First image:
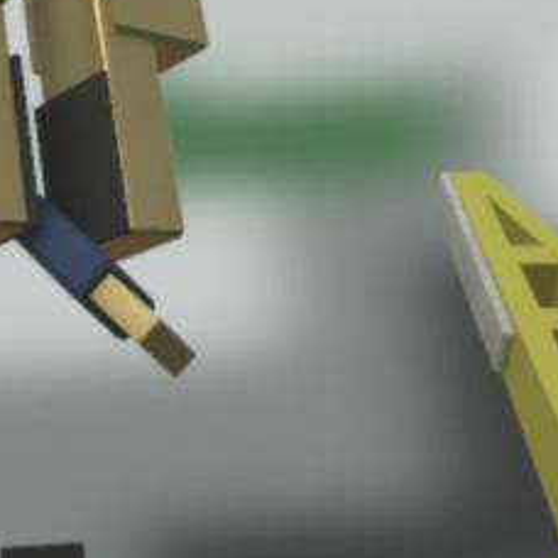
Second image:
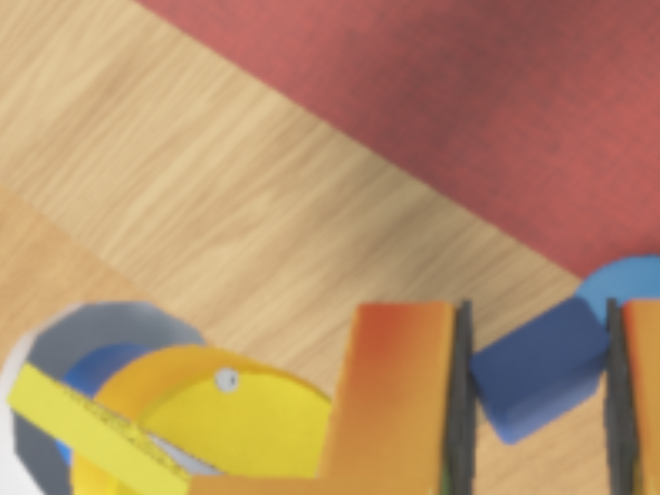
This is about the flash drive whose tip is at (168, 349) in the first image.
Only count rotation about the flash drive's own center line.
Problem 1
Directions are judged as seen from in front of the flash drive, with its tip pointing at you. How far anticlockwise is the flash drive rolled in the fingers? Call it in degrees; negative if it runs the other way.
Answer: -31
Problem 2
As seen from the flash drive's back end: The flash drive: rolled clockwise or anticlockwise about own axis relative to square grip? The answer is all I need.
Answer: anticlockwise
